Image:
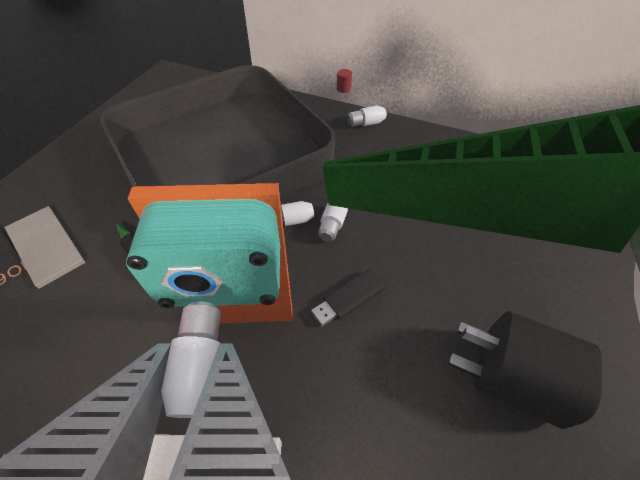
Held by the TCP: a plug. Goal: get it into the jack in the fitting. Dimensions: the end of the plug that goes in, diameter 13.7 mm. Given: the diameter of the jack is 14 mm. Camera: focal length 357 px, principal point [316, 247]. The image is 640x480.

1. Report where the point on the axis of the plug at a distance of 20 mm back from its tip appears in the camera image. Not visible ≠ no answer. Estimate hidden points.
[193, 360]
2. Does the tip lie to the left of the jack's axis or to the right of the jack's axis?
right
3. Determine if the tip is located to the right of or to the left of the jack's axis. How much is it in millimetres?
5.4 mm right
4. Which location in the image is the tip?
[203, 306]
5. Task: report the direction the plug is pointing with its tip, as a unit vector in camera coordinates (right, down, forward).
[0.00, -0.86, 0.51]
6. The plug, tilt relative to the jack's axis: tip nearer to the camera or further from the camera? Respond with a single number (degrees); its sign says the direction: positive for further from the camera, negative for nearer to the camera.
-5.6
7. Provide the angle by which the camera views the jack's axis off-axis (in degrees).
60.7
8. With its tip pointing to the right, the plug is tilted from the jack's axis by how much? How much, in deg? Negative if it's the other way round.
0.3
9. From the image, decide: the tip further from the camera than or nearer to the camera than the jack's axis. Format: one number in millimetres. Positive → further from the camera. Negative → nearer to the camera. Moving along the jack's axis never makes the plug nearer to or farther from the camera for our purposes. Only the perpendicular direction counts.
-5.2
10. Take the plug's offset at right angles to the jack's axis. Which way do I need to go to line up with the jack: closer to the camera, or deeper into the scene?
Deeper into the scene.
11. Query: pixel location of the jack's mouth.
[192, 283]
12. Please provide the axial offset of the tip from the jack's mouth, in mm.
12.0
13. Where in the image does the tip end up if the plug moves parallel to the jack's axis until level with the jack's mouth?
[207, 278]
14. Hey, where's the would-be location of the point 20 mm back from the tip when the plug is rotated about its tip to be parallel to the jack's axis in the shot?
[194, 359]
